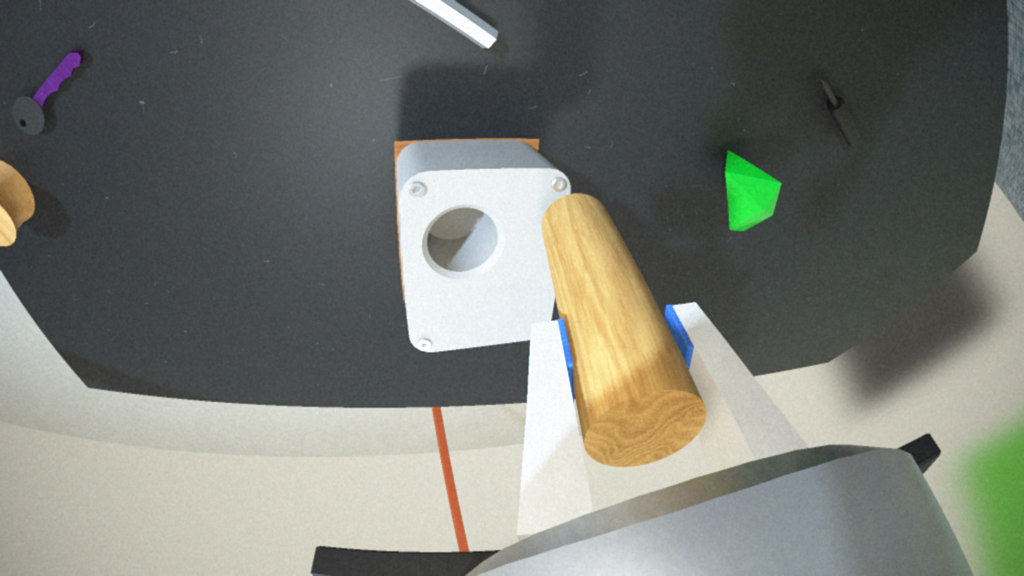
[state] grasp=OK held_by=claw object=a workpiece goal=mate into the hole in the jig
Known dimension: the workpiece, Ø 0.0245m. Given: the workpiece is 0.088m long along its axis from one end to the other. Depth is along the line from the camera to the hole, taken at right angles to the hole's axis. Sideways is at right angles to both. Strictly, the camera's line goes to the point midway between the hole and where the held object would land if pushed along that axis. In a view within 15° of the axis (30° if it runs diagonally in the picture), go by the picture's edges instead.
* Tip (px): (575, 225)
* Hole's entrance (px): (463, 243)
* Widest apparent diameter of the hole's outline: 73 px
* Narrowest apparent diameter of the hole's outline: 63 px
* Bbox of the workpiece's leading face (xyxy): [541, 193, 609, 255]
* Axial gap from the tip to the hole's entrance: 4.8 mm
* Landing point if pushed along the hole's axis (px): (570, 219)
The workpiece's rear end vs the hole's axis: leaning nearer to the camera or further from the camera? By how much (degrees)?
Nearer, 8 degrees
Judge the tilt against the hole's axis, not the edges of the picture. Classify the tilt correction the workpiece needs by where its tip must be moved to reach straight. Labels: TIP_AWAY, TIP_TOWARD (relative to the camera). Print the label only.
TIP_TOWARD
